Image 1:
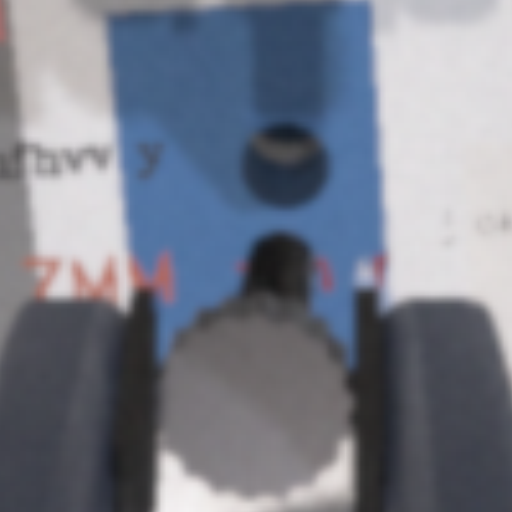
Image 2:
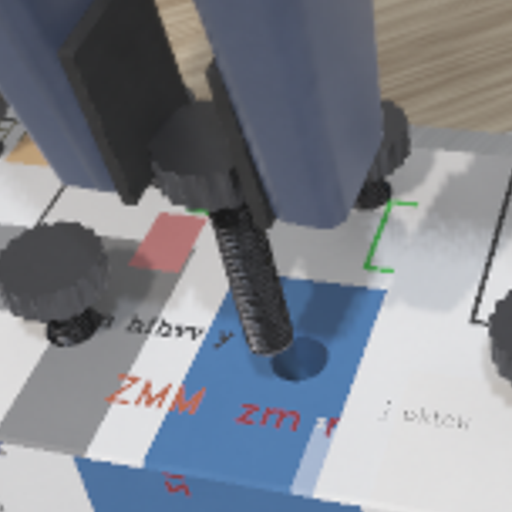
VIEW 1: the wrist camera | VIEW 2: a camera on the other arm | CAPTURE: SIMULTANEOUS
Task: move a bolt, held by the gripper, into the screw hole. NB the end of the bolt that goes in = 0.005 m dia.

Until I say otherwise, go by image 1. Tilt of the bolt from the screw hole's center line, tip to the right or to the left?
Right
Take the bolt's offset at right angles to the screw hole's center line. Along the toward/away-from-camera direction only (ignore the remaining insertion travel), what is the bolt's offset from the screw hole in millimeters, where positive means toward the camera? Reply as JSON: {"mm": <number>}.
{"mm": -4}
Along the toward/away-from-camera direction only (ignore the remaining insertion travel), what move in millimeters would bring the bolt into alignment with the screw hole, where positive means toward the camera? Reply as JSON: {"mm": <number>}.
{"mm": 4}
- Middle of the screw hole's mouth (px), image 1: [285, 166]
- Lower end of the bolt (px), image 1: [281, 263]
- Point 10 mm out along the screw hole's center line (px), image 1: [283, 210]
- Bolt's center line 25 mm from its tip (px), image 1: [255, 399]
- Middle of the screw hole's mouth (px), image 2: [299, 358]
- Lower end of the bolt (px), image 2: [270, 339]
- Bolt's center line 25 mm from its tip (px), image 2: [216, 148]
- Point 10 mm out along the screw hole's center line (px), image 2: [286, 294]
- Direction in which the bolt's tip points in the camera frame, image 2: [0.14, 0.79, 0.60]
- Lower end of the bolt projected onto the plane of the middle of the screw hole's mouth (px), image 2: [282, 389]
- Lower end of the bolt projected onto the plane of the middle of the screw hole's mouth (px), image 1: [283, 227]
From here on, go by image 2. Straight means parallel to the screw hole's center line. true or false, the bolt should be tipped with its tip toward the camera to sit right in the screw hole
false
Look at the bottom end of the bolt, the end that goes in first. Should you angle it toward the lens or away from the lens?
away
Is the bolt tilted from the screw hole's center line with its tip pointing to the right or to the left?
Right
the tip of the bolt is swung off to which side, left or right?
right
